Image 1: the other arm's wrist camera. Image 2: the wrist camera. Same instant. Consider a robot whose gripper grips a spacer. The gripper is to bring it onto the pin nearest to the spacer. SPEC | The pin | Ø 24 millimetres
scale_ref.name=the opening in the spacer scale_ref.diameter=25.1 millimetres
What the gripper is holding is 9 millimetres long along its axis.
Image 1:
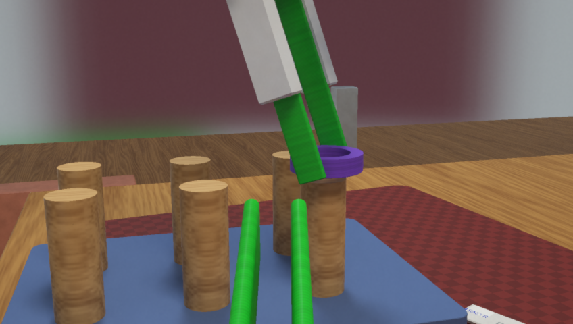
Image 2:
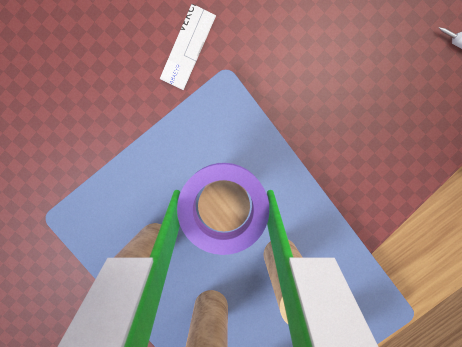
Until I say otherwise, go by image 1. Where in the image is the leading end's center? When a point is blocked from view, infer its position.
(326, 169)
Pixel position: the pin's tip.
(323, 177)
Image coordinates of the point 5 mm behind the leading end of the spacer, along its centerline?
(326, 160)
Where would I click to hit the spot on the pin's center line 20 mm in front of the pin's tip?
(323, 140)
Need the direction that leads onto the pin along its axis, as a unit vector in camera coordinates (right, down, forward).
[0.00, 0.98, 0.21]
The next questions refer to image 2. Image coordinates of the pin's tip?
(224, 206)
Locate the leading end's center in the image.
(223, 205)
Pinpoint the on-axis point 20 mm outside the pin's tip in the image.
(223, 218)
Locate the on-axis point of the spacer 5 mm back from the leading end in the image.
(223, 207)
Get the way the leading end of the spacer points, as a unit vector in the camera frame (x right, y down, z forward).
[0.00, -0.11, 0.99]
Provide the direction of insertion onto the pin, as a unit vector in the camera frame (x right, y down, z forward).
[0.00, -0.11, 0.99]
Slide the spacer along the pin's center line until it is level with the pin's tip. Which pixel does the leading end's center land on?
(223, 203)
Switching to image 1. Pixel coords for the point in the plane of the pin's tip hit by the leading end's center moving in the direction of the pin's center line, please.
(326, 177)
